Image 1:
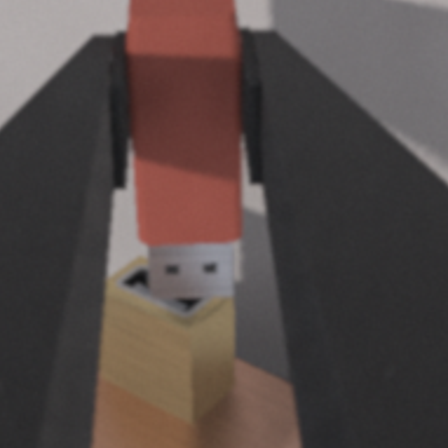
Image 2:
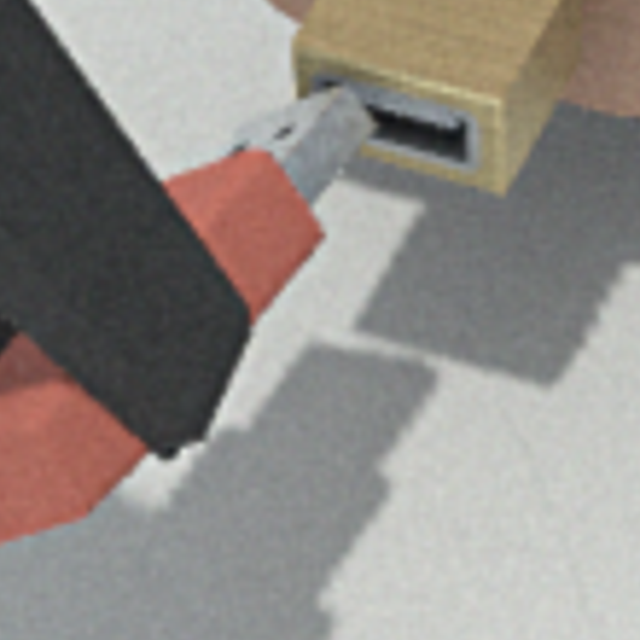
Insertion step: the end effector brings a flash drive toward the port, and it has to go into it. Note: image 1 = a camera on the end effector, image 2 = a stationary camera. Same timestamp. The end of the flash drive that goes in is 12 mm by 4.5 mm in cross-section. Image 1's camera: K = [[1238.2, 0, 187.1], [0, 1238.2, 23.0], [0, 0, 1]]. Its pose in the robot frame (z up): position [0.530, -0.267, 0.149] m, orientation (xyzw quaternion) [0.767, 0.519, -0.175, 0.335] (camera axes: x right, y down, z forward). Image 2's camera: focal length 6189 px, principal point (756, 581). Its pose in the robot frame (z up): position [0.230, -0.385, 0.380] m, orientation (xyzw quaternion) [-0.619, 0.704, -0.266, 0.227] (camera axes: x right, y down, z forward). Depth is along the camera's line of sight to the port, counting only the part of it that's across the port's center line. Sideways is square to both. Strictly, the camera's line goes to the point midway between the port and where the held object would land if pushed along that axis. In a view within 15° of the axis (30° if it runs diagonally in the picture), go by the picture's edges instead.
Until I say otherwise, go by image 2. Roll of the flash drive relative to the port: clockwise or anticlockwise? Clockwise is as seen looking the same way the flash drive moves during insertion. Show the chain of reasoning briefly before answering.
Across its tip, its midline runs from (295, 100) to (327, 145)
Matched to the port, that would run from (311, 101) to (311, 145)
So it's rolled about 39° anticlockwise
So: Anticlockwise
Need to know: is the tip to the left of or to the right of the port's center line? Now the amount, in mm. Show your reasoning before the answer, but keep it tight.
Tip at (311, 123), port at (395, 121)
Gap along the axis ≈ 3.1 mm
Pushed straight in, it lands at (327, 97)
Its miss has a component of 71.4 px to the left
Scale that way ≈ 12.68 px/mm
Offset = 71.4 / 12.68 = 5.6 mm
So: Left, 5.6 mm
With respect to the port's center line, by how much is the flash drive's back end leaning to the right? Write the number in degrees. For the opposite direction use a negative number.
-6
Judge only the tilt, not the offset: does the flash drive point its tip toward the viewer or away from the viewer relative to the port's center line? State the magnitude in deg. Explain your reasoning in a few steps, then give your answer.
Tip at (311, 123)
30 mm back along its center line: (123, 345)
If it were straight, that would be at (153, 383)
The difference has a component of 14.6 px toward the viewer
At about 7.92 px/mm, that's 14.6 / 7.92 = 1.8 mm
Its back end leans asin(1.8 / 30) = 3° that way, so its tip points away from the viewer
So: Away, 3°
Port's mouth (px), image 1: (163, 289)
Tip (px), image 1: (192, 288)
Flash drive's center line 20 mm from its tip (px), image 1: (188, 177)
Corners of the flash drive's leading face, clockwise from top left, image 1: (150, 278), (233, 275), (234, 297), (150, 300)
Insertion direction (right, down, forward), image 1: [0.03, 0.92, 0.40]
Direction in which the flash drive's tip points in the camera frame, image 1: [0.03, 0.86, 0.51]
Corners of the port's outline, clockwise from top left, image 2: (321, 78), (468, 119), (470, 164), (324, 123)
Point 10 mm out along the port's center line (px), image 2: (345, 206)
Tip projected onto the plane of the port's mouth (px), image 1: (192, 305)
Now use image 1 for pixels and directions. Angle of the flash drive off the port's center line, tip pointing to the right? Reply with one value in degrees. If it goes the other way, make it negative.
0
